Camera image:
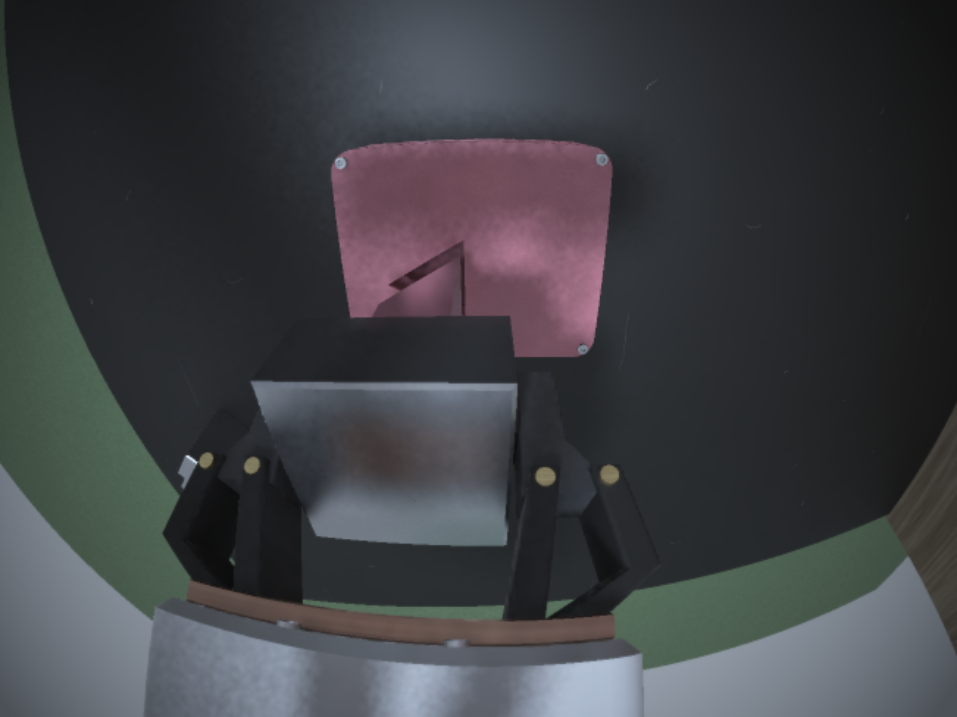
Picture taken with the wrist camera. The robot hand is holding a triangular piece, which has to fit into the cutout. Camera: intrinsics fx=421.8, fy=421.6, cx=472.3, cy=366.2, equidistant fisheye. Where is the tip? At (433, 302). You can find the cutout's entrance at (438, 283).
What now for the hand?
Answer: It's lined up and straight, so slide it straight in.
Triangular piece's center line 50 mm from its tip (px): (417, 365)
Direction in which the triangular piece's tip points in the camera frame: [0.02, -0.55, 0.83]
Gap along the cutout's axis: 21 mm
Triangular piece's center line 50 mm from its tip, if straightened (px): (417, 365)
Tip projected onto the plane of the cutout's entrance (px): (438, 283)
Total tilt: 0°
